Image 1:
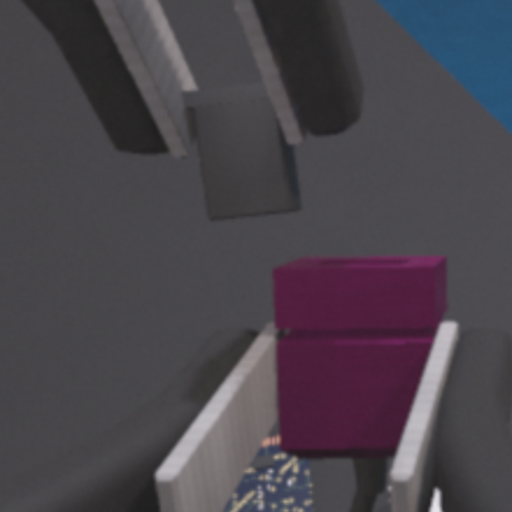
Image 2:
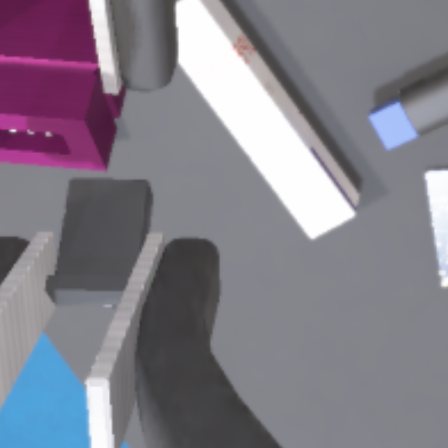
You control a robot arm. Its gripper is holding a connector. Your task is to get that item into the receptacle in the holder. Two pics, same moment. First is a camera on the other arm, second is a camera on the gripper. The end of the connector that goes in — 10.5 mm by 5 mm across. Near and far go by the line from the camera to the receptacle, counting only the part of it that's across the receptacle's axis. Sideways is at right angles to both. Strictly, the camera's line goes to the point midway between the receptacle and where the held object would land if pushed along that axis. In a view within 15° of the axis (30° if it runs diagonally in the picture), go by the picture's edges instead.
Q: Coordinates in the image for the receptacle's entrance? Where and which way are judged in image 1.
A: [364, 261]

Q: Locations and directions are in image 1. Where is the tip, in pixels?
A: [256, 215]

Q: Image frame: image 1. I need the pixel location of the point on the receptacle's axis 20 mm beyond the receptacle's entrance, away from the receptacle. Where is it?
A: [359, 102]

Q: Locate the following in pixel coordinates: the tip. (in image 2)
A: [112, 186]

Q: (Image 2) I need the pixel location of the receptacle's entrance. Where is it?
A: [27, 141]

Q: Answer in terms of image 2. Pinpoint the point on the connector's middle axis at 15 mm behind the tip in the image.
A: [98, 291]

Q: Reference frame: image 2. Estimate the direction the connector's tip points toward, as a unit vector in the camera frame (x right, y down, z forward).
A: [0.01, -0.88, 0.48]

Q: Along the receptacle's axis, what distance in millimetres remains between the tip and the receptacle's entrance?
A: 6.0 mm

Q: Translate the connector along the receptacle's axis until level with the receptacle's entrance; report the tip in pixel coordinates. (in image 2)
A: [121, 148]

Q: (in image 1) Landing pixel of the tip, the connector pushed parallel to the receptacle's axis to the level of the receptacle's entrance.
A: [258, 263]

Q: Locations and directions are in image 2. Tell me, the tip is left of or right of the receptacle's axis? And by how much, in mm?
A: right, 12.3 mm

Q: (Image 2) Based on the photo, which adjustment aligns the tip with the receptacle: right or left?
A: left

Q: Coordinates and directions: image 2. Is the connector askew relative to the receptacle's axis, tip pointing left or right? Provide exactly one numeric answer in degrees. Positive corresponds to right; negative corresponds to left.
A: -5.4

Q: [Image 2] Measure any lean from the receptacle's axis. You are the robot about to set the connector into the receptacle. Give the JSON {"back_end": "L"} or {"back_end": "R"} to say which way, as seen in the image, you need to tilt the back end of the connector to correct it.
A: {"back_end": "L"}

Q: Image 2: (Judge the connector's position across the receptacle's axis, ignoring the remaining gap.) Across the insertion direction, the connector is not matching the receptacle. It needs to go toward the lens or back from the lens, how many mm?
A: Back from the lens, 5.0 mm.

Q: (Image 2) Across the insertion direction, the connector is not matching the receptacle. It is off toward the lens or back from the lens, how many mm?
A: Toward the lens, 5.0 mm.

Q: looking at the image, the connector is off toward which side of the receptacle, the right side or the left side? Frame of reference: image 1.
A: the left side

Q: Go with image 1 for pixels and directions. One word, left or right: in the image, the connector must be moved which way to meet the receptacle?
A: right
